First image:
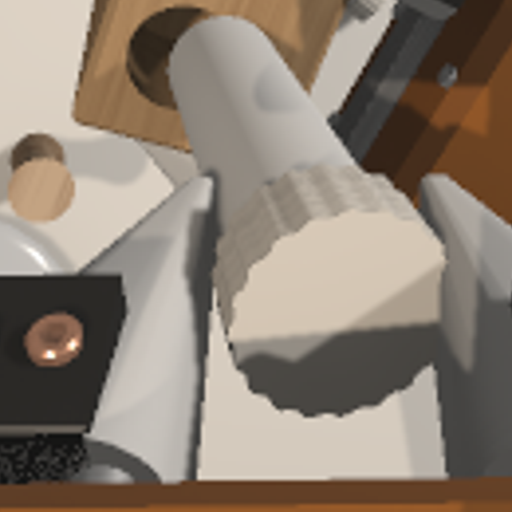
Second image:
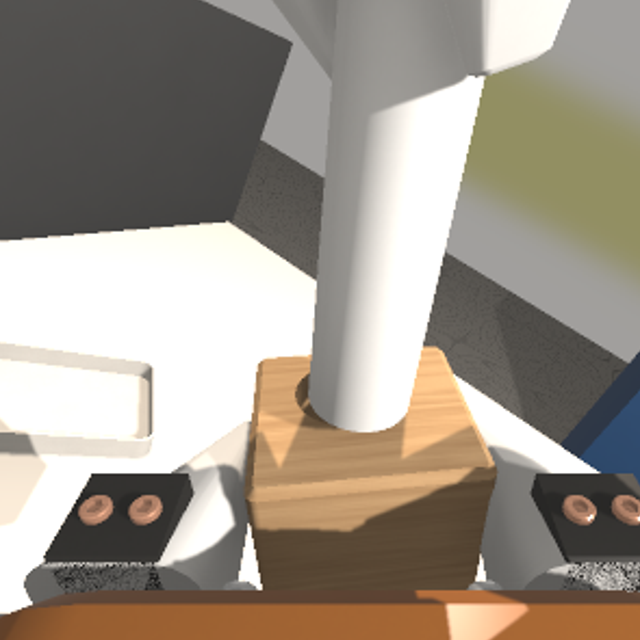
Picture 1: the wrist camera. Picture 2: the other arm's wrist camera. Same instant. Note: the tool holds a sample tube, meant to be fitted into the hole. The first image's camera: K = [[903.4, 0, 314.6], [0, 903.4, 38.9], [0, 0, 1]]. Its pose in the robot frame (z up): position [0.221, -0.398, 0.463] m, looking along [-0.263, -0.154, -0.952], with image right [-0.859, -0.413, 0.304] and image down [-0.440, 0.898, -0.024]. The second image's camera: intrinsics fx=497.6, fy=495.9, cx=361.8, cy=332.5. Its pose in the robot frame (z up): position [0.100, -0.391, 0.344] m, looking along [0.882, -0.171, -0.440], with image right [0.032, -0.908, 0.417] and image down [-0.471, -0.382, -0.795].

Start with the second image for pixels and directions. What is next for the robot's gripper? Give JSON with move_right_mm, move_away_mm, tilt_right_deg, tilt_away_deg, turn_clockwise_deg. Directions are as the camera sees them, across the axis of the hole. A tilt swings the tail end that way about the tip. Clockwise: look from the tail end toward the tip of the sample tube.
{"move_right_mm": -2.8, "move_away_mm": 6.8, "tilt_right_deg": -7, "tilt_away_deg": 3, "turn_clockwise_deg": 0}
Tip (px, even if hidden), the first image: [221, 66]
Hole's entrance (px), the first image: [184, 59]
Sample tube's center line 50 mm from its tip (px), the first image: [276, 175]
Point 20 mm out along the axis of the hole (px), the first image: [186, 103]
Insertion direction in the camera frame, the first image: [-0.16, -0.38, 0.91]
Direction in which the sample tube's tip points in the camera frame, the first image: [-0.26, -0.30, 0.92]
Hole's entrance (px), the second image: [345, 391]
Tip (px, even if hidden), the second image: [358, 398]
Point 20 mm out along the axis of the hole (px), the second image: [343, 315]
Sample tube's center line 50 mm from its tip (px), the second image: [394, 163]
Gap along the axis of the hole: 3.2 mm
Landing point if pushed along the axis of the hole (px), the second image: [358, 410]
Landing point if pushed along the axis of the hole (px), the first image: [220, 59]

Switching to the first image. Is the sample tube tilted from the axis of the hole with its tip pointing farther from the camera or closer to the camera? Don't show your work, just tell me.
Farther

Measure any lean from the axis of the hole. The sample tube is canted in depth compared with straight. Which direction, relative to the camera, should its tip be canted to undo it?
Toward the camera
